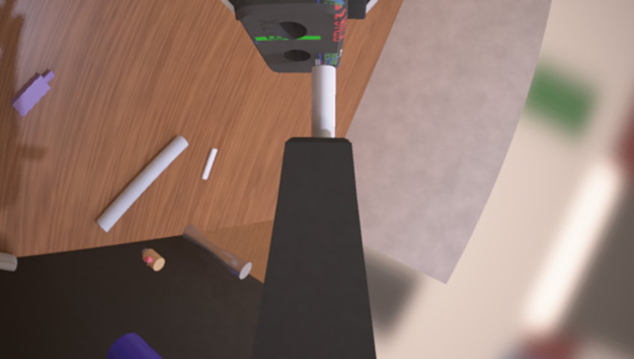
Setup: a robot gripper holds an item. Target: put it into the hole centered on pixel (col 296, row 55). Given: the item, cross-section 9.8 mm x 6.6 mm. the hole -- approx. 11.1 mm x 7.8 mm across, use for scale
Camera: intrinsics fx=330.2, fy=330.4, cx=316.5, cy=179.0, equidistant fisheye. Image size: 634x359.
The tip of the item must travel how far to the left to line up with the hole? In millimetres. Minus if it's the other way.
7.6

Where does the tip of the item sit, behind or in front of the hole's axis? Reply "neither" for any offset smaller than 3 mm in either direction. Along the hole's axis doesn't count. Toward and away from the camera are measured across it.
neither

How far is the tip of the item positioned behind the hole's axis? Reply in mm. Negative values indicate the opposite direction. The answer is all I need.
-0.8

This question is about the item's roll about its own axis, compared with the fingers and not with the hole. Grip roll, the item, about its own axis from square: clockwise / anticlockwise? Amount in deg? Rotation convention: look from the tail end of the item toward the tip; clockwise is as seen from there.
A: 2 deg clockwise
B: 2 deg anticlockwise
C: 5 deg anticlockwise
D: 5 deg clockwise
C

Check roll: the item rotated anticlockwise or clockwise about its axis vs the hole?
Anticlockwise

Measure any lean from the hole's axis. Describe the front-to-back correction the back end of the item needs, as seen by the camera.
Leaning toward the camera

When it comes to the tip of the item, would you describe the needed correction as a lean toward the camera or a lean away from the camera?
Away

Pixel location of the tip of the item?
(323, 67)

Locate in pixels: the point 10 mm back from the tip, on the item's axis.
(323, 102)

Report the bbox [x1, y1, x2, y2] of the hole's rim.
[283, 49, 310, 61]

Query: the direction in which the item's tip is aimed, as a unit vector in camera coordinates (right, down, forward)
[0.01, -0.99, -0.16]

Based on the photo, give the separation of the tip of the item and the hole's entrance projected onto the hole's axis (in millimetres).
3.6

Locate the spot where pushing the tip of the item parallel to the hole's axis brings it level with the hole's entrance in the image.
(323, 55)

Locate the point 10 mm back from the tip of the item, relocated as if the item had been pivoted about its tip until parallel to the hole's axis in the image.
(323, 102)
